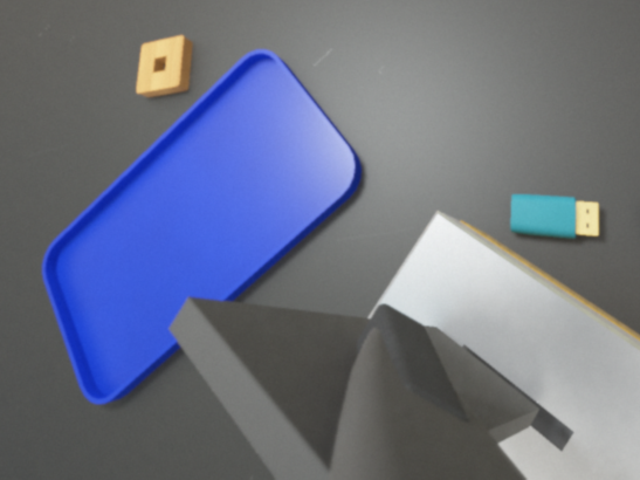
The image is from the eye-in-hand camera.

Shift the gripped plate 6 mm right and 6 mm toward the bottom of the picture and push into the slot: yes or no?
No. Swing the gripped plate's tail end 8 degrees right and 7 degrees toward the bottom of the picture, pivoting on its leading end. Roll it 3 degrees clockwise, as seen from its tail end. Then make that move, and push it straight in.
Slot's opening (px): (510, 394)
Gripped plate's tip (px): (479, 373)
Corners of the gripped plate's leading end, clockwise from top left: (436, 326), (539, 408), (529, 427), (427, 342)
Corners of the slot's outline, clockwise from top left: (464, 343), (574, 432), (561, 451), (452, 361)
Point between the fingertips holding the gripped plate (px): (368, 374)
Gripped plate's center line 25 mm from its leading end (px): (444, 376)
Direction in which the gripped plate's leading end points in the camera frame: [0.52, 0.36, 0.78]
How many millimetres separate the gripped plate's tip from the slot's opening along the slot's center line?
Unclear when looking along the axis: about 2 to 18 mm. A side view would settle it.
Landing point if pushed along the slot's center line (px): (482, 369)
